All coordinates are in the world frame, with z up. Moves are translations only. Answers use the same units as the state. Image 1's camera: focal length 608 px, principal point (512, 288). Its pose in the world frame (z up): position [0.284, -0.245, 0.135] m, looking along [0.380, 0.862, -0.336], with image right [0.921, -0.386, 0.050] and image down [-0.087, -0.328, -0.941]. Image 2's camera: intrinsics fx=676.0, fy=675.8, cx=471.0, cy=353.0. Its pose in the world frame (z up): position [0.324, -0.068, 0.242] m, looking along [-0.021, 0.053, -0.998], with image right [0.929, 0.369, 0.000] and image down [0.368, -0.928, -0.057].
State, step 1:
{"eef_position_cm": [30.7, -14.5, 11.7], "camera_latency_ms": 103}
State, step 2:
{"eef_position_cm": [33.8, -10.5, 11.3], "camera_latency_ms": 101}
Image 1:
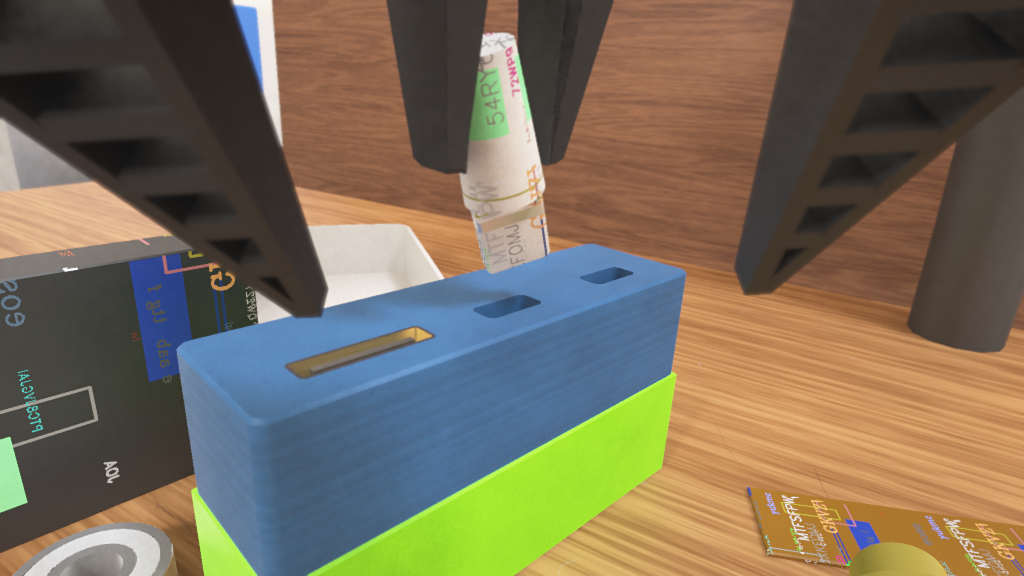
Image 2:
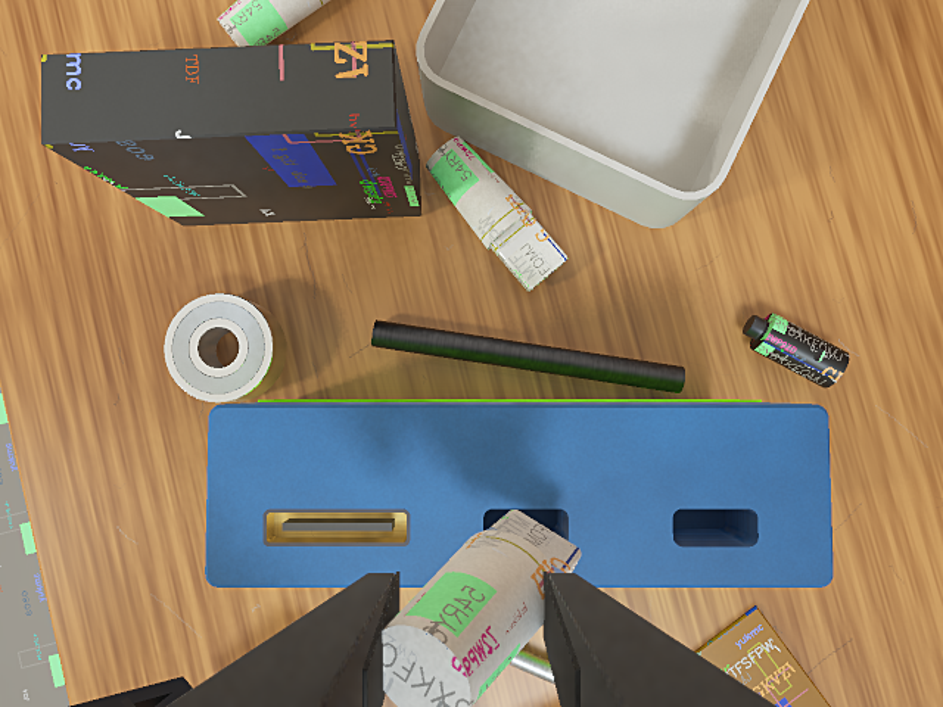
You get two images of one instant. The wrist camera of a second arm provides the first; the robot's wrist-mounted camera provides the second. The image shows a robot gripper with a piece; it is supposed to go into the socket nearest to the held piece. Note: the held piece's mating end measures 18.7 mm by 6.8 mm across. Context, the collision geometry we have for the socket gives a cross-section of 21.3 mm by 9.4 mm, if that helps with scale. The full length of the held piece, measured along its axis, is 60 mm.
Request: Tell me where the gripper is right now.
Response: [33.8, -10.5, 11.3]

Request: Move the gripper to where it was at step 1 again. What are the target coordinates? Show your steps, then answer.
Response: Now at [33.8, -10.5, 11.3]
Move by [-3.1, -4.0, 0.4]
x: 33.8 - 3.1 = 30.7
y: -10.5 - 4.0 = -14.5
z: 11.3 + 0.4 = 11.7
Answer: [30.7, -14.5, 11.7]

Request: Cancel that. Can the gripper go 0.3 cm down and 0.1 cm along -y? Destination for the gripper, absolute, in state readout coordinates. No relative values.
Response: [33.8, -10.6, 11.0]
